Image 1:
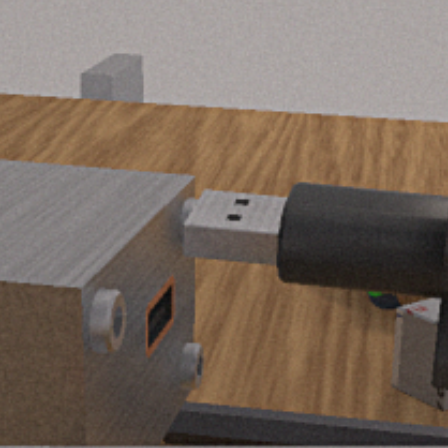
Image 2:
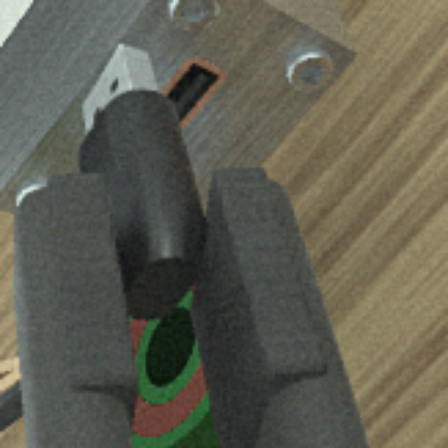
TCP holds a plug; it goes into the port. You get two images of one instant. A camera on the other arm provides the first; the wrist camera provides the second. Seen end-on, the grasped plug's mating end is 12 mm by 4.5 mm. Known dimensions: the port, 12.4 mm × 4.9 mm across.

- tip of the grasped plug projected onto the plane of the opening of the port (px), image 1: (160, 219)
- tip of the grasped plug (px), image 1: (193, 222)

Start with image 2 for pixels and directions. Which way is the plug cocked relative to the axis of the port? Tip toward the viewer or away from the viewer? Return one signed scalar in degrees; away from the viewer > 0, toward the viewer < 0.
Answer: -1
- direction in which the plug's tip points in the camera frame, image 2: [-0.05, -0.64, 0.77]
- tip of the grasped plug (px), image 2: (114, 80)

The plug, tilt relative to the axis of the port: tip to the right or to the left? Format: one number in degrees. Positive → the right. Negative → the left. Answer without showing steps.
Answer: -1
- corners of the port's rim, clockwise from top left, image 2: (193, 62), (220, 75), (170, 134), (144, 121)
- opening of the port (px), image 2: (181, 99)
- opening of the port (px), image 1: (160, 315)
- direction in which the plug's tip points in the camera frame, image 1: [-0.99, -0.11, 0.07]
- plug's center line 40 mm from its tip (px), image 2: (159, 289)
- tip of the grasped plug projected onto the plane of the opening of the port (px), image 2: (111, 62)

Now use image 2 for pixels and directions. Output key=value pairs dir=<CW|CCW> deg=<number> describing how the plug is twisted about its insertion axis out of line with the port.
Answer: dir=CCW deg=7

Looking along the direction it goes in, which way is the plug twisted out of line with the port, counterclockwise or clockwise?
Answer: It's twisted 7° counterclockwise out of line.

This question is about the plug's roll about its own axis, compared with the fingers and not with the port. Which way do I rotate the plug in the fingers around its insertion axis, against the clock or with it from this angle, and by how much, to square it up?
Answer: Against the clock, 24°
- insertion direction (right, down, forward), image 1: [-0.99, -0.09, 0.08]

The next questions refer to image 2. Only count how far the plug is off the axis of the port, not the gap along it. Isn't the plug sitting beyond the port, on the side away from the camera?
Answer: No

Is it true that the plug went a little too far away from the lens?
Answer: No
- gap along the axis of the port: 4 mm
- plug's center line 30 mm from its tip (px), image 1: (429, 245)

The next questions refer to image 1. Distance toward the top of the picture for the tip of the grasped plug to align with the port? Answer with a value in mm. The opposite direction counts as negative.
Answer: -12

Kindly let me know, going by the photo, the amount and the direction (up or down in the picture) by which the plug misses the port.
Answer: Up, 12 mm
